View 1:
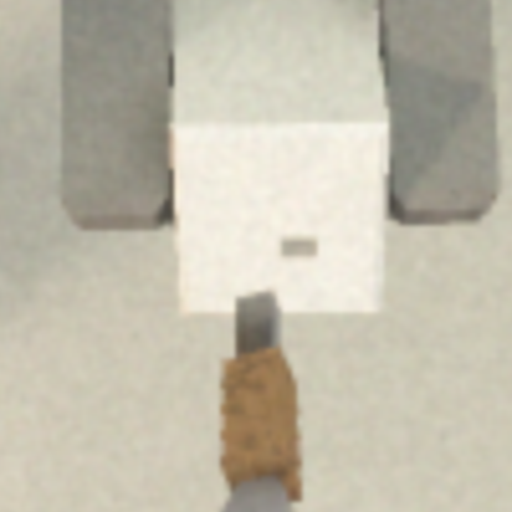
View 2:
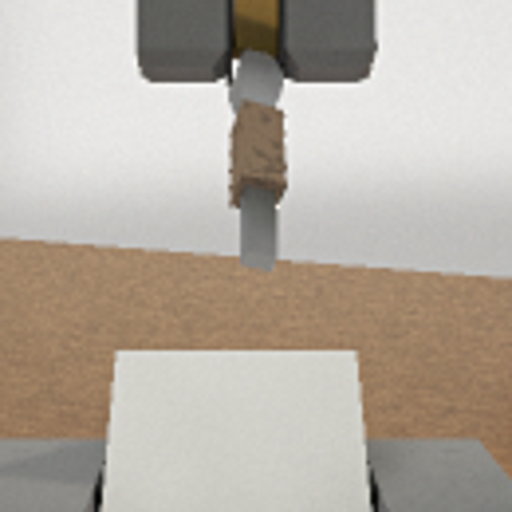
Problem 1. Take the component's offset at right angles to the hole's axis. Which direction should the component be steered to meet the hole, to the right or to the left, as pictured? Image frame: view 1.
It should be steered to the right.
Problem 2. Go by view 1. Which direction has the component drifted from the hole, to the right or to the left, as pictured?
It has drifted to the left.
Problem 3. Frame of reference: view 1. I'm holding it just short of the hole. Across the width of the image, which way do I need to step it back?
To the right.
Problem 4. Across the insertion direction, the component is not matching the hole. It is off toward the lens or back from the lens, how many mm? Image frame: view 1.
Toward the lens, 8.1 mm.
